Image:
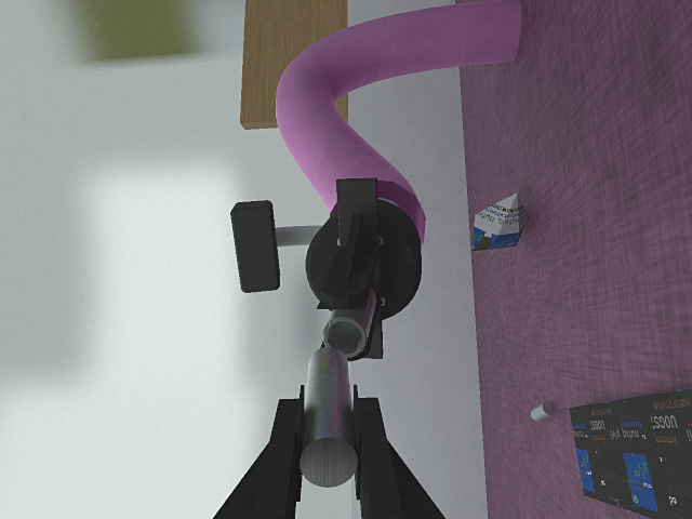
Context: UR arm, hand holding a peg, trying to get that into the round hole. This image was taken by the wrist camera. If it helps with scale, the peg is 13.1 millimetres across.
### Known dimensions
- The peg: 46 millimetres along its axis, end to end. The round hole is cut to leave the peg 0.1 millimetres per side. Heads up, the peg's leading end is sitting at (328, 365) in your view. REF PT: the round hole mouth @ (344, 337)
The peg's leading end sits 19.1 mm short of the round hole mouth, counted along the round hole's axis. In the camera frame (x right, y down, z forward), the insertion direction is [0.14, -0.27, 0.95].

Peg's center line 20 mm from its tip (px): (328, 398)
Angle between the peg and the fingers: 3°
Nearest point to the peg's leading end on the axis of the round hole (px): (335, 363)

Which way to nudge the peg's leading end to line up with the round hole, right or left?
Right

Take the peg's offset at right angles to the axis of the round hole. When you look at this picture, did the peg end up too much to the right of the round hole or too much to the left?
left

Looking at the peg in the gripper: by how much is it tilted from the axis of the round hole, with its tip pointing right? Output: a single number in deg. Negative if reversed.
-10

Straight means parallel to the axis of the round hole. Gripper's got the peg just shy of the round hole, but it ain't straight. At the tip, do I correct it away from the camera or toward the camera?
Toward

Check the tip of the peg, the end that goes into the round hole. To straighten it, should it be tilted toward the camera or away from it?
Toward the camera

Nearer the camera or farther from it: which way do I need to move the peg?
Nearer the camera.
